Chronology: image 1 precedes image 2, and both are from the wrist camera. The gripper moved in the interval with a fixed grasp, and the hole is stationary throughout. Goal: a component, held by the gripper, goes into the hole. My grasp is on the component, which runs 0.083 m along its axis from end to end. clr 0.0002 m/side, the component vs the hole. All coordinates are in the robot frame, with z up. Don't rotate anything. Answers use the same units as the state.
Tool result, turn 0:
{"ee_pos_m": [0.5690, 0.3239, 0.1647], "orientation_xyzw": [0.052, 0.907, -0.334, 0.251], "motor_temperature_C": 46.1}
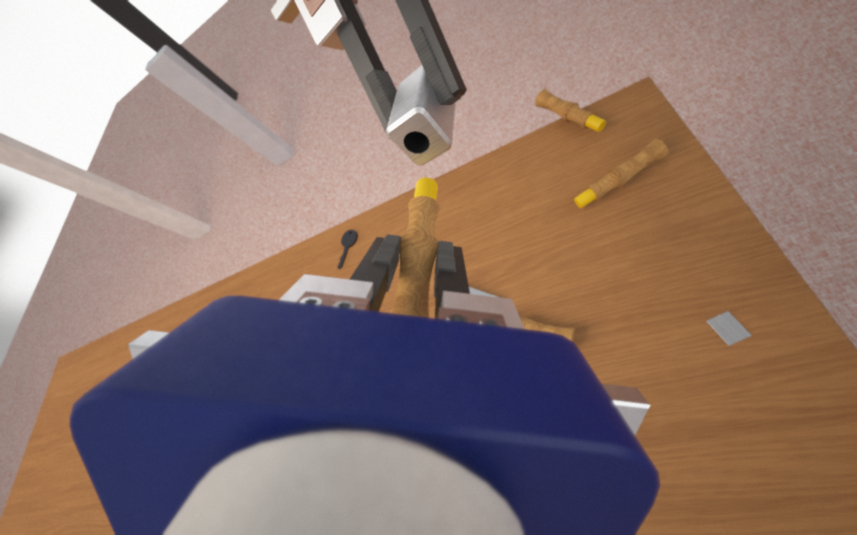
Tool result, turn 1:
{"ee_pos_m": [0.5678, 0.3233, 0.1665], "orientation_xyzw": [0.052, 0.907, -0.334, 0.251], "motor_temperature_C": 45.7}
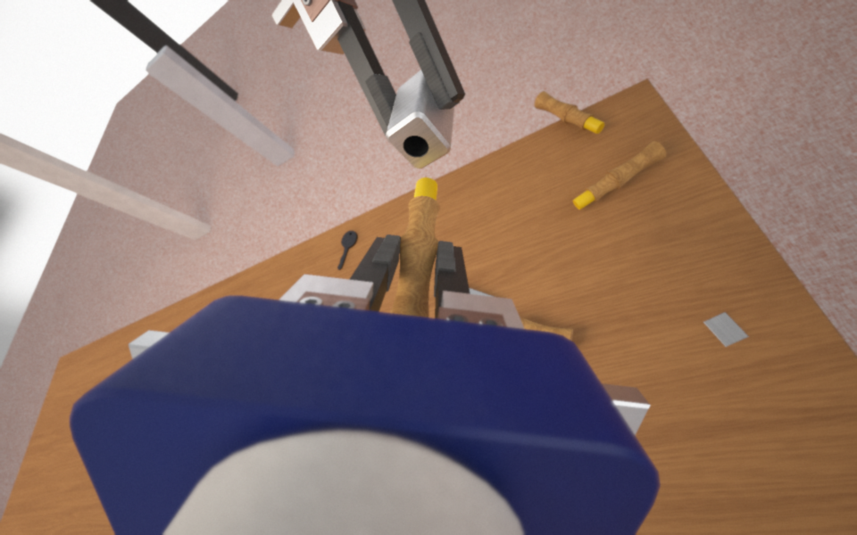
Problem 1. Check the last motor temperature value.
45.7 C
